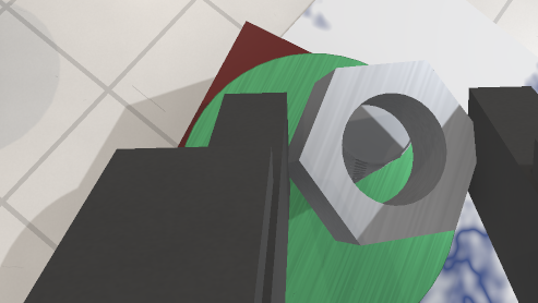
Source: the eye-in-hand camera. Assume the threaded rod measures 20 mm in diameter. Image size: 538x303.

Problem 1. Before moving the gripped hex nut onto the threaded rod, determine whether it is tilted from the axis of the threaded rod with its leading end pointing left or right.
Left

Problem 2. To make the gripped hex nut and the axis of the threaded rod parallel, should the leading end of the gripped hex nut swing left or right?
Right

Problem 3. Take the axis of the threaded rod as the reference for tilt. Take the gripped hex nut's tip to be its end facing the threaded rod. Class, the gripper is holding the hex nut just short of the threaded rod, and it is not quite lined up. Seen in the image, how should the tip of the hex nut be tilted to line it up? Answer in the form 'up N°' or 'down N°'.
down 6°

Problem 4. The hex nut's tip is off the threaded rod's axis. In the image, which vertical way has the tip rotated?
Up

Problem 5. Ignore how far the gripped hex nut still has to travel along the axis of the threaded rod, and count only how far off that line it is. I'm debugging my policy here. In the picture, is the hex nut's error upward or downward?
Downward

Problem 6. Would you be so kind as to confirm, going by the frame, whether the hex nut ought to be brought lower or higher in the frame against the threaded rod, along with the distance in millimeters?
Higher, 9.1 mm
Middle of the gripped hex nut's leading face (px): (366, 154)
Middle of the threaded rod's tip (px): (374, 119)
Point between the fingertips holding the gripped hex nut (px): (377, 138)
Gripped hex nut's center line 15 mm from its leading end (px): (391, 148)
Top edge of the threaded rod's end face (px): (373, 81)
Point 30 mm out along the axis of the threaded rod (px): (414, 84)
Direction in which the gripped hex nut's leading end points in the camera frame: [-0.24, 0.26, 0.93]
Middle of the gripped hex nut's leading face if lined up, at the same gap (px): (382, 112)
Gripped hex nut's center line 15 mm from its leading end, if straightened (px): (385, 140)
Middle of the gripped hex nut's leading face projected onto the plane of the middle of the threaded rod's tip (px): (358, 160)
